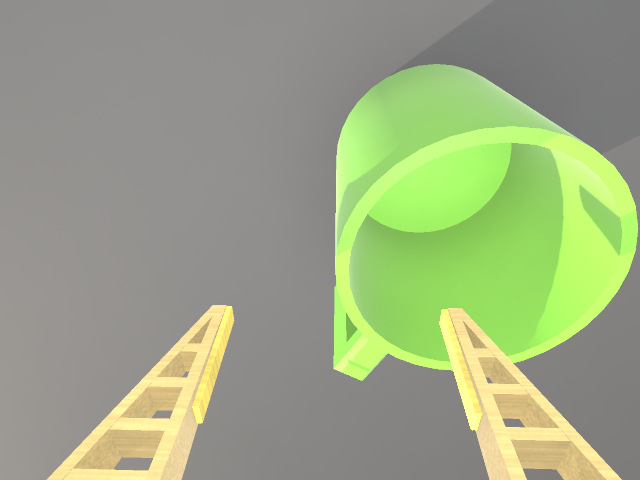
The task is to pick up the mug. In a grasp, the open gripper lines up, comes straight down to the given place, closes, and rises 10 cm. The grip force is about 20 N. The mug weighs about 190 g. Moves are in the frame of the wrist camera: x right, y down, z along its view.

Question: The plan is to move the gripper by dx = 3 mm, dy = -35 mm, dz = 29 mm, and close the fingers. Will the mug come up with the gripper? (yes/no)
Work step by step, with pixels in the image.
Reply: Open fingertips: (258, 196) and (423, 196)
Their height above the table: 41 mm
Way in: clear.
The fingers overlap it by 40 mm from their tips.
Width at the pads: 3 mm
Once gripped, the pads press on it head-on.
Weight: about 190 g
Center of mass: (431, 206), 33 mm horizontally from the middle of where it's gripped
The pads can hold that.
Answer: yes

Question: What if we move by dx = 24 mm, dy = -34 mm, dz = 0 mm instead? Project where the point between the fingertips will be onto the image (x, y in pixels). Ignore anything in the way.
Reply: (425, 188)

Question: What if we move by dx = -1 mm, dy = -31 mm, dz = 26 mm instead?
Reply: (328, 207)
